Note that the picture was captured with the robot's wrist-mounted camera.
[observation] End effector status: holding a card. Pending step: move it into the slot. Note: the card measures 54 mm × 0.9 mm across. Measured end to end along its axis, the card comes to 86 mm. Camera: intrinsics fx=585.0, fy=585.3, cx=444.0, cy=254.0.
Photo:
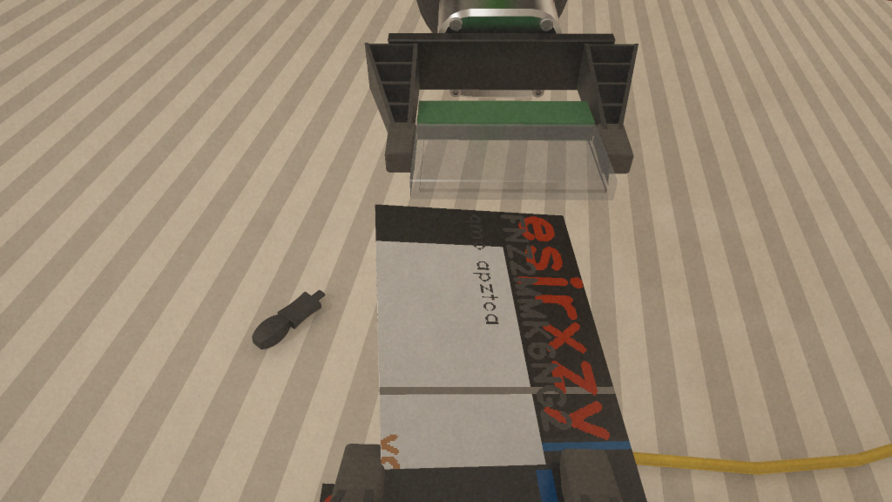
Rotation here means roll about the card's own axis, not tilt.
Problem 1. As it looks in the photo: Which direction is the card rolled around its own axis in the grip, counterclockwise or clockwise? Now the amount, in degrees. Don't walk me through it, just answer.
11° clockwise
